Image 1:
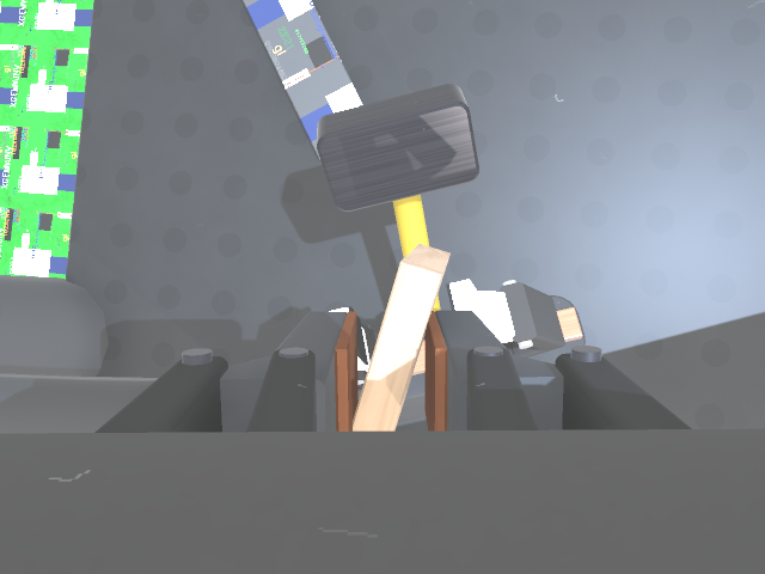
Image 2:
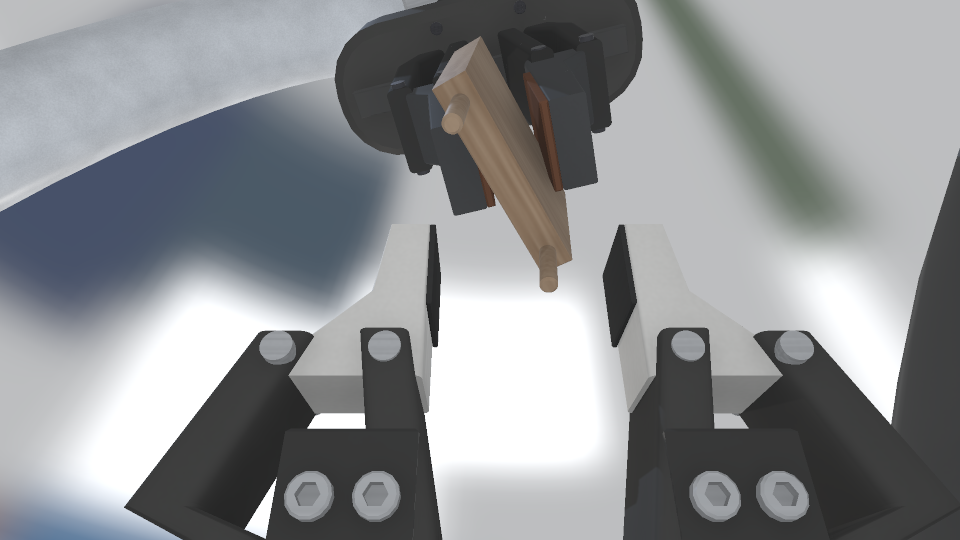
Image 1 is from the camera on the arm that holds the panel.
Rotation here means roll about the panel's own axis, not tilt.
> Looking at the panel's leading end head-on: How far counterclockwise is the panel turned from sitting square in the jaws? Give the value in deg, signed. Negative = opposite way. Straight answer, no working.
17
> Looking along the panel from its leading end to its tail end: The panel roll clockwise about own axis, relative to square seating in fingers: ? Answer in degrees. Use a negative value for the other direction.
-17
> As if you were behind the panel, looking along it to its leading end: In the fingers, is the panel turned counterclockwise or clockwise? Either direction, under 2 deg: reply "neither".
clockwise
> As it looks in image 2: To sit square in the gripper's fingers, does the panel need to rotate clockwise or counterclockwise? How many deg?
clockwise, 17 deg
